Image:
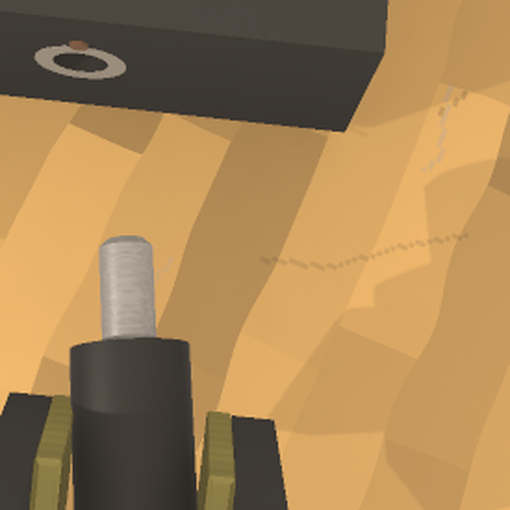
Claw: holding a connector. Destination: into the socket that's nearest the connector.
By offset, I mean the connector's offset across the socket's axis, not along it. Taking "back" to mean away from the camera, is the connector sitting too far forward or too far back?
too far forward
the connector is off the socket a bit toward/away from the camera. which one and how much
toward, 6.5 mm
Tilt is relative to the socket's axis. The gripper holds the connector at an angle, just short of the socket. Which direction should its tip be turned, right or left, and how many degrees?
Right, 9 degrees
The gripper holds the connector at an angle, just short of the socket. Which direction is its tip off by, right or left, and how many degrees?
Left, 9 degrees
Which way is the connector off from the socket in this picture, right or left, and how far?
Right, 7.0 mm
